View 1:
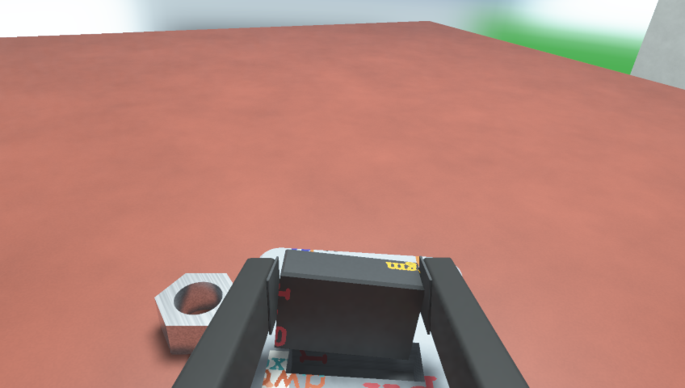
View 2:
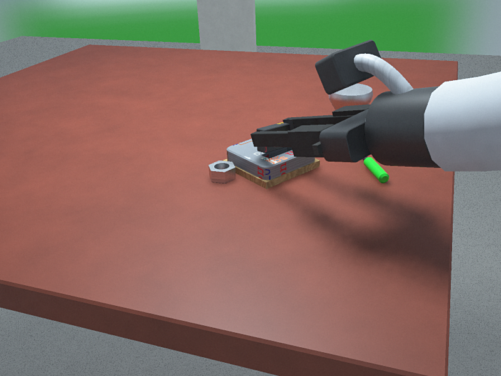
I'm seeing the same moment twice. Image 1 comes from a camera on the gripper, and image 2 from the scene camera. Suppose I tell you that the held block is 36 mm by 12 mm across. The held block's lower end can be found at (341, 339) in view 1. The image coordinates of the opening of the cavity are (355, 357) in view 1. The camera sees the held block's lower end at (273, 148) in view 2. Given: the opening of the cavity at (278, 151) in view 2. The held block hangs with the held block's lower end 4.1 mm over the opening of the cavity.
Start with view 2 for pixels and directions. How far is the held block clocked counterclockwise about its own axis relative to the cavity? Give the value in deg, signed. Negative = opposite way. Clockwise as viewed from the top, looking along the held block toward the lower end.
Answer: 1.5
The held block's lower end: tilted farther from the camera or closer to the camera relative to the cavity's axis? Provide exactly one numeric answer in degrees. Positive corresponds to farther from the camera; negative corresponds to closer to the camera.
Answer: -6.9
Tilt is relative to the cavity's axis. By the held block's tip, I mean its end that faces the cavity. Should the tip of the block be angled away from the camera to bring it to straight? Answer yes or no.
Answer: yes
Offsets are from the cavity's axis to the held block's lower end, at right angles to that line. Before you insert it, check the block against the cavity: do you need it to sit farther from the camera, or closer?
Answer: Farther
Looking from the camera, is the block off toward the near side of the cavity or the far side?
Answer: Near side
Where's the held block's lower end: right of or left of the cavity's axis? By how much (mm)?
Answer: left, 4.6 mm
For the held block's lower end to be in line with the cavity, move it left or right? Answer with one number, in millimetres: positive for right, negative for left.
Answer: 4.6
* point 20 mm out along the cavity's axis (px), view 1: (360, 304)
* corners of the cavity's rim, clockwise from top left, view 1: (291, 334), (419, 342), (425, 381), (285, 373)
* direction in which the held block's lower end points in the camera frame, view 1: [-0.12, 0.90, 0.41]
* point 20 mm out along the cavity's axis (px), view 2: (278, 134)
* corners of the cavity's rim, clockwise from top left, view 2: (260, 154), (287, 145), (295, 148), (269, 158)
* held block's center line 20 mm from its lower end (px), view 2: (273, 130)
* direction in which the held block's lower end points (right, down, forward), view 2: [0.05, 0.94, 0.35]
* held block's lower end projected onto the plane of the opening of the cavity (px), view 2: (274, 152)
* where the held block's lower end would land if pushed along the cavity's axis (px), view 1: (340, 350)
